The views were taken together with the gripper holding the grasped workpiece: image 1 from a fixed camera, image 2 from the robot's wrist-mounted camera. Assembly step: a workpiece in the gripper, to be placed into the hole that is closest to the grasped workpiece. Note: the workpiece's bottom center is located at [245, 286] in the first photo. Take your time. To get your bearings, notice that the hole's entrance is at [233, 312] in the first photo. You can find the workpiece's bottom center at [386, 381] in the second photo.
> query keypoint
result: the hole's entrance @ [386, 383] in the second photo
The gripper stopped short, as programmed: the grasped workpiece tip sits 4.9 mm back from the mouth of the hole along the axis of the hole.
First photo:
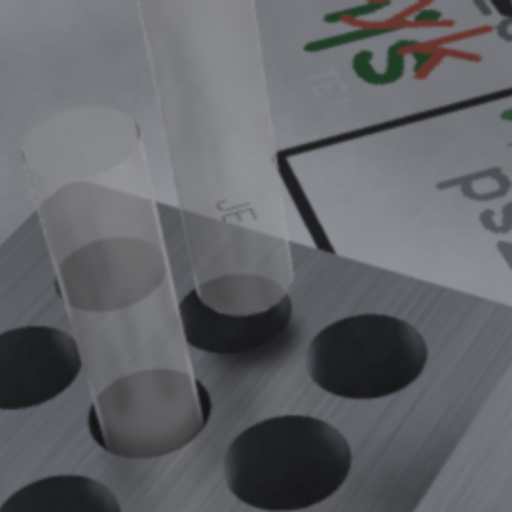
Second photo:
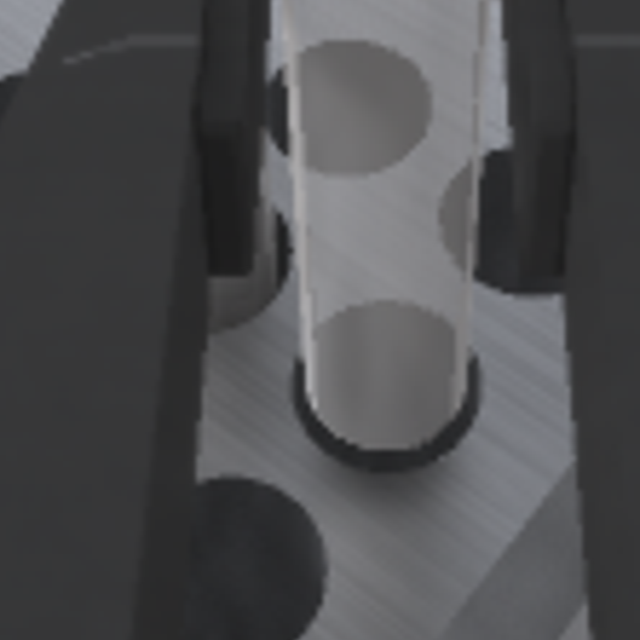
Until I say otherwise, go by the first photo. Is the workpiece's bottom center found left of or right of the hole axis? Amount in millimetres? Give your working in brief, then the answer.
Bottom at [245, 286], hole at [233, 312]
Gap along the axis ≈ 4.9 mm
Pushed straight in, it lands at [249, 310]
Its miss has a component of 16.5 px right
Scale that way ≈ 6.61 px/mm
Offset = 16.5 / 6.61 = 2.5 mm
So: 2.5 mm right
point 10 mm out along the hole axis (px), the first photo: [224, 262]
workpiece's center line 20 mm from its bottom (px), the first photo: [226, 178]
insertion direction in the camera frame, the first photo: [0.10, 0.67, 0.73]
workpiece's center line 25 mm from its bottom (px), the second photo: [386, 227]
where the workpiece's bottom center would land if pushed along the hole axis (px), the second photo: [386, 408]
